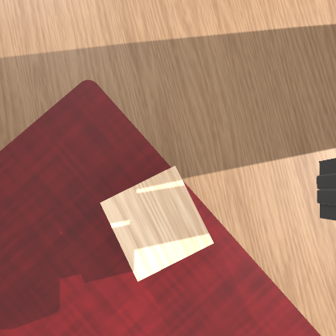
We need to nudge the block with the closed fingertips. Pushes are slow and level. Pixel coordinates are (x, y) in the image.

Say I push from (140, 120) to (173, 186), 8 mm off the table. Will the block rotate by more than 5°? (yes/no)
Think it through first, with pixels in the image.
In the image, it goes mostly down.
The center of mass is at (157, 220).
The push's line passes right of the center of mass.
Pushing down, right of the center of mass, turns it clockwise.
Answer: yes
